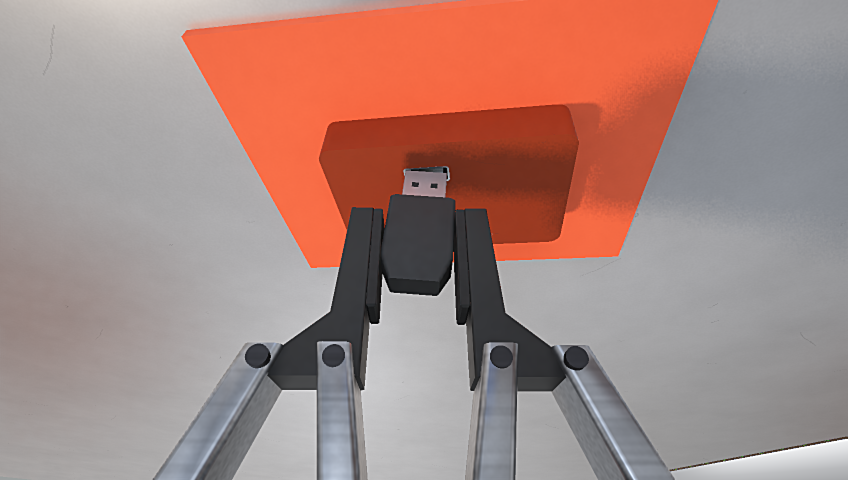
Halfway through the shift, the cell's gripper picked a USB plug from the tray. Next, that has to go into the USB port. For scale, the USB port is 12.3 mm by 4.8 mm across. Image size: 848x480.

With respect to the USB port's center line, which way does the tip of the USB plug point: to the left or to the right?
Right

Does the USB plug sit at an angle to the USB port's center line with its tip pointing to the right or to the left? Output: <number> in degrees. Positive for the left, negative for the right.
-2

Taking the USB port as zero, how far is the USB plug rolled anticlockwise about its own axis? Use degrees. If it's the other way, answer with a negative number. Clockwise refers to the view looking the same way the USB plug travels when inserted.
-8

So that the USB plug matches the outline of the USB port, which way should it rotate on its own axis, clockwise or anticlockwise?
Anticlockwise

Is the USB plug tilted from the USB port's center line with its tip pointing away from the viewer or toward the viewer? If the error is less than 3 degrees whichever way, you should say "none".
none

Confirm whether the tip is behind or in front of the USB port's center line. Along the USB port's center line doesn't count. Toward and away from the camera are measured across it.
In front

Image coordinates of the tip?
[426, 176]

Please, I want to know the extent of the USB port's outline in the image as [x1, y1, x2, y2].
[405, 167, 448, 181]

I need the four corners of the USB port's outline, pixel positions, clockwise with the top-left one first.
[405, 170], [446, 167], [448, 179], [407, 181]

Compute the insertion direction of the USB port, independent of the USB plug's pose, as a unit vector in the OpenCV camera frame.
[0.04, -0.78, 0.62]

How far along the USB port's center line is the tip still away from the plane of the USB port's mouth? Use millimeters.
1.7 mm

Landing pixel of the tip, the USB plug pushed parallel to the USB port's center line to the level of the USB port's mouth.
[426, 172]

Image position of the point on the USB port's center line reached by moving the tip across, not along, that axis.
[426, 178]
